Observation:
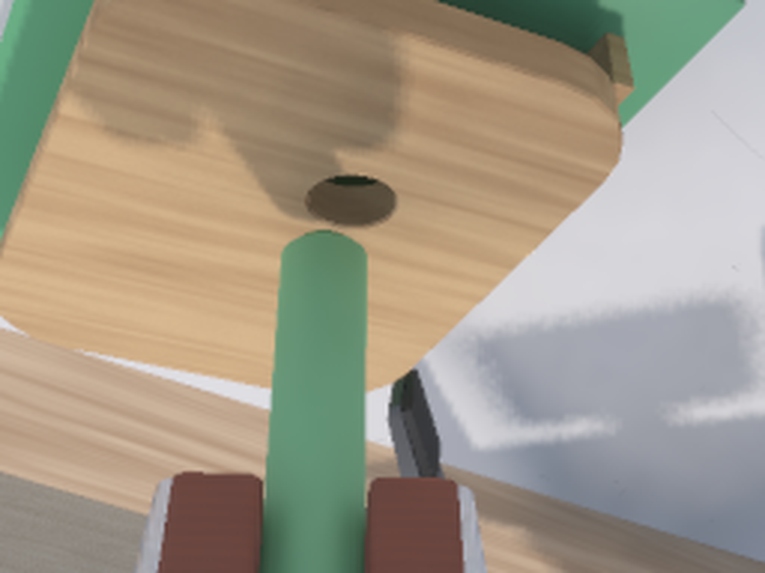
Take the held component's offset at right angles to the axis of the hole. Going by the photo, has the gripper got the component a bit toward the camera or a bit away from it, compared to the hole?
A bit away from the camera, 2.8 mm.

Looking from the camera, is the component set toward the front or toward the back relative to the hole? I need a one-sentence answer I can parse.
It is set toward the back.

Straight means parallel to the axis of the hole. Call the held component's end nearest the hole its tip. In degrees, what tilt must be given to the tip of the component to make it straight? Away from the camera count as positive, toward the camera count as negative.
-2°

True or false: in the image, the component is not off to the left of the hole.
False

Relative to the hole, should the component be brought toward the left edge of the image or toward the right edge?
It should be brought toward the right edge.
